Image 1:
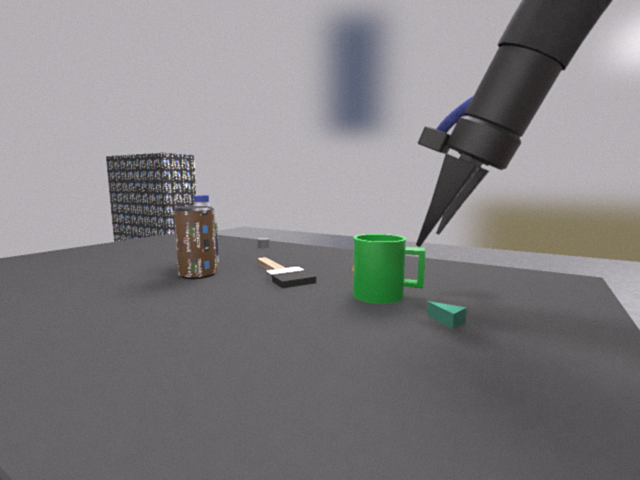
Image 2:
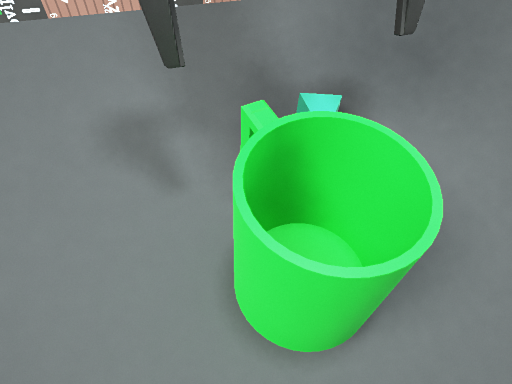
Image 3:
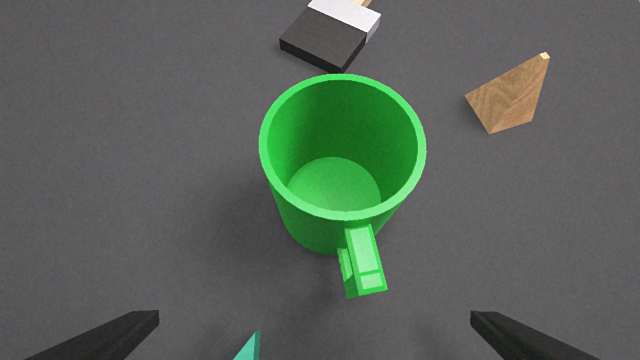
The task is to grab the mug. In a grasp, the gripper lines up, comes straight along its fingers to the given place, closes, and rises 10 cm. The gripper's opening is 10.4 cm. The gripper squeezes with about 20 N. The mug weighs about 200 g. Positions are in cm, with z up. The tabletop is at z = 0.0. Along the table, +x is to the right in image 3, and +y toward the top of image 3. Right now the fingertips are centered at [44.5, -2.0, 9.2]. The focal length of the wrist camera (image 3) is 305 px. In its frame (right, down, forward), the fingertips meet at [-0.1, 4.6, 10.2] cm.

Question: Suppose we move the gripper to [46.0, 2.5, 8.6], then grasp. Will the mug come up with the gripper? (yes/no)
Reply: no

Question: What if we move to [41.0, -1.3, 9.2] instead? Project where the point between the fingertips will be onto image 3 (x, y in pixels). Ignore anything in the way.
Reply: [213, 292]

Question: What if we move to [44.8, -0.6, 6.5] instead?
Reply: [322, 278]

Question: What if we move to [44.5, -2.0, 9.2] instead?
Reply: [315, 315]
